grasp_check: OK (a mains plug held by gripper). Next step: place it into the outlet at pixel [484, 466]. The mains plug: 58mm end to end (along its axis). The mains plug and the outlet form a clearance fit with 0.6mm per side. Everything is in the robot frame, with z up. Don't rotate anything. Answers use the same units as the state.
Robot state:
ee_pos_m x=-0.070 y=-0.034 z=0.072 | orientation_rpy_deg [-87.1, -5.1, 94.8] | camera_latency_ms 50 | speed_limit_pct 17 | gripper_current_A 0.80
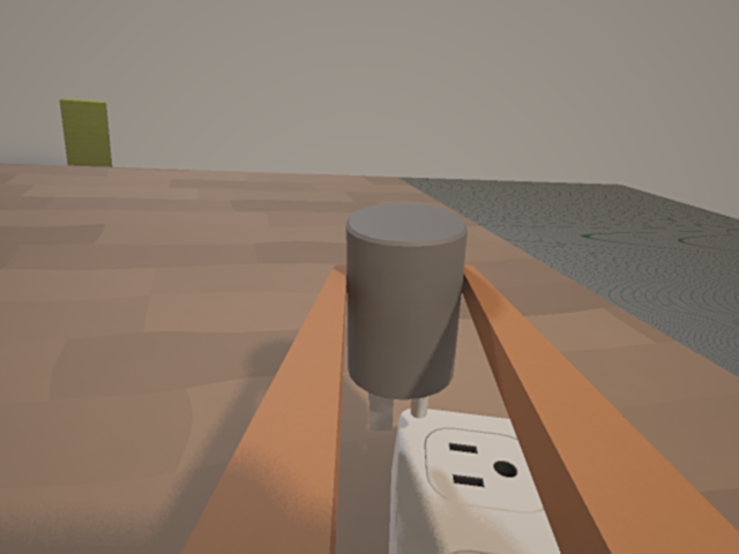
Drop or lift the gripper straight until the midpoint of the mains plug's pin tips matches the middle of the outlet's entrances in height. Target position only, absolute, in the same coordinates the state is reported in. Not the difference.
x=-0.070 y=-0.034 z=0.063
